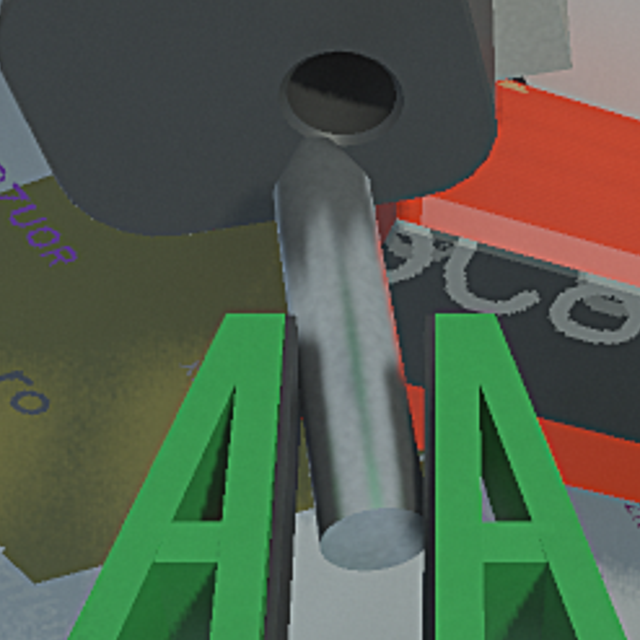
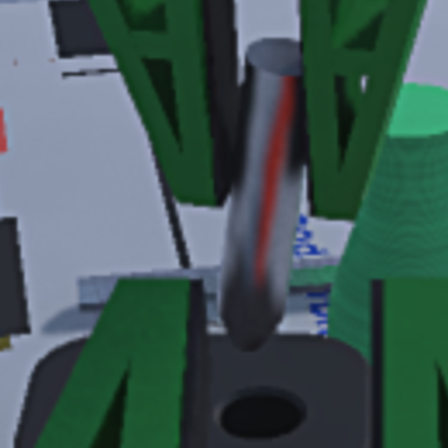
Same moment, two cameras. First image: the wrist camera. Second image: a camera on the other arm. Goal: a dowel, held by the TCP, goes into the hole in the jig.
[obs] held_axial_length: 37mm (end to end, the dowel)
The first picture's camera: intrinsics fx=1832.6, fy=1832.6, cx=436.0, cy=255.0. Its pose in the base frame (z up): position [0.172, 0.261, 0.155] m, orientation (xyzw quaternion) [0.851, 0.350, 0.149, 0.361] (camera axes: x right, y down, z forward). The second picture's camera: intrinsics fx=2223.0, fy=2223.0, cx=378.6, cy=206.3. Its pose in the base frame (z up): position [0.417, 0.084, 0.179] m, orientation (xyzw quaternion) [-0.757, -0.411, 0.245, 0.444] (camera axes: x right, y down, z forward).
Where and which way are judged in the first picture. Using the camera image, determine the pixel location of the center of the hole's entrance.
(341, 99)

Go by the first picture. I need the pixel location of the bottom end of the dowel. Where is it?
(315, 150)

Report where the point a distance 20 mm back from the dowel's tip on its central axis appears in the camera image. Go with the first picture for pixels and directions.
(346, 346)

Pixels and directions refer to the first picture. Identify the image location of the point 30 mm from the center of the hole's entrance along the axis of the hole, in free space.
(326, 374)

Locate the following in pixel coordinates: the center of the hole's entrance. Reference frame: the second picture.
(260, 412)

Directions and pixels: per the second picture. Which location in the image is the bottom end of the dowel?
(246, 342)

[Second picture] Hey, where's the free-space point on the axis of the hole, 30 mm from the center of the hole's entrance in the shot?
(251, 174)

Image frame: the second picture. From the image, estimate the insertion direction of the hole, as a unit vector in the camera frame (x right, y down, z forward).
[0.01, 0.87, 0.48]

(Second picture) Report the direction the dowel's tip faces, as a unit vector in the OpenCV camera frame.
[-0.13, 0.82, 0.55]

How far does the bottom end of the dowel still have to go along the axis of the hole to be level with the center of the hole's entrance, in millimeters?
8.0 mm

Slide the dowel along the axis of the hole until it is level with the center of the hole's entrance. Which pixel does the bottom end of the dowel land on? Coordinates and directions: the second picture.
(249, 402)

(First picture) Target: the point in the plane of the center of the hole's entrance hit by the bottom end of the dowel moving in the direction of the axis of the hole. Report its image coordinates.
(319, 84)

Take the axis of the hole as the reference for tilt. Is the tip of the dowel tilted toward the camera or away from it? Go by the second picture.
away

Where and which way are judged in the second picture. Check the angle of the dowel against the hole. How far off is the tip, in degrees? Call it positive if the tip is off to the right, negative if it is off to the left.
-8°

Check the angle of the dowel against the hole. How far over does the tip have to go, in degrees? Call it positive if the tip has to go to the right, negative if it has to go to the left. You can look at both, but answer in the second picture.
+8°

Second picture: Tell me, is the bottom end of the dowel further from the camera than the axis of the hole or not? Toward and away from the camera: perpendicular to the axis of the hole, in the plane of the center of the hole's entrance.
yes

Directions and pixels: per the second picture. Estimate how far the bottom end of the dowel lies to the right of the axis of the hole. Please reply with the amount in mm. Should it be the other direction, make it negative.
-1.2

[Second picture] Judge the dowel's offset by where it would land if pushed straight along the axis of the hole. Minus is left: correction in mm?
1.2 mm

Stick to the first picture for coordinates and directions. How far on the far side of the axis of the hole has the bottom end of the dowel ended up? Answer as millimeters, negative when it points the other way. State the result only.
-1.5
